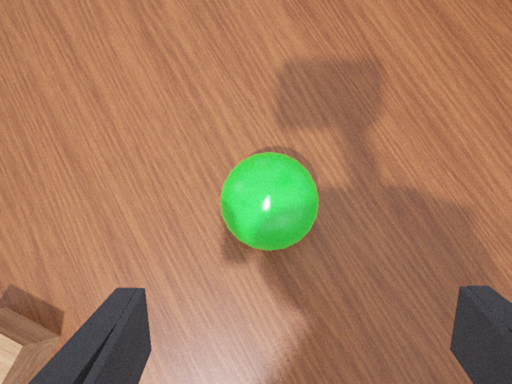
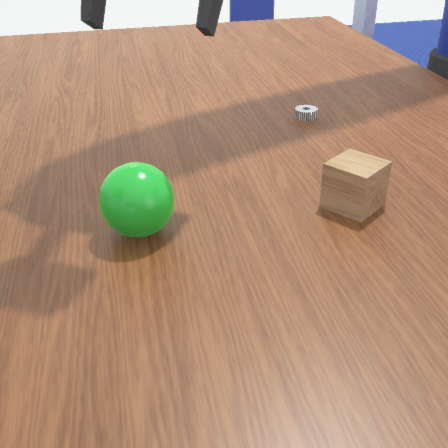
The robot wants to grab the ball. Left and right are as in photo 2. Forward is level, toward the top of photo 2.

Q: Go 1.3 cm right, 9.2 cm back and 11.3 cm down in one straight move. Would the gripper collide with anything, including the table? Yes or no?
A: Yes
